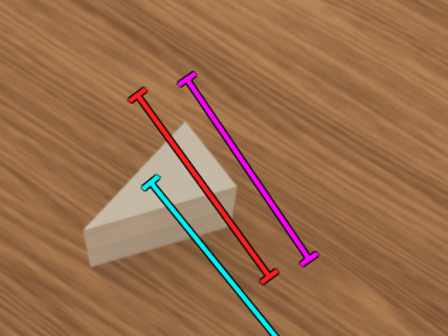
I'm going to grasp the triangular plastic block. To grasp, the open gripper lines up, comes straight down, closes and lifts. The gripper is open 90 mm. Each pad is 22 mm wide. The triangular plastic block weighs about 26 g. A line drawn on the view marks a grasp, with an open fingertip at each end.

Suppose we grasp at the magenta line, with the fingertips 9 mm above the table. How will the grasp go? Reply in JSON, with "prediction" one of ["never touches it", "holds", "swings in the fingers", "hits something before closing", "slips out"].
{"prediction": "never touches it"}
